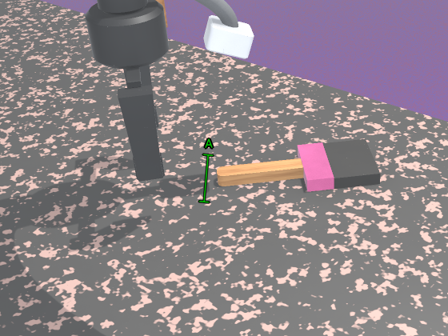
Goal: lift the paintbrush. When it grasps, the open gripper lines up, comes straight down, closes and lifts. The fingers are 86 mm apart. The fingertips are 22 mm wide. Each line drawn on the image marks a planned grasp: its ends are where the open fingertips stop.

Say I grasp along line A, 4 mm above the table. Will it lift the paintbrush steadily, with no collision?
No
